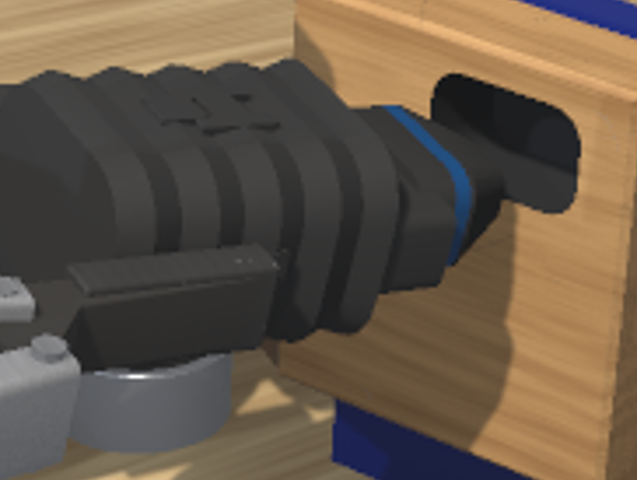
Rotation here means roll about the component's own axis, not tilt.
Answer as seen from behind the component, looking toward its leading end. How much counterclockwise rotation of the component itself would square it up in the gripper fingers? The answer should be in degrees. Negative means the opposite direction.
0
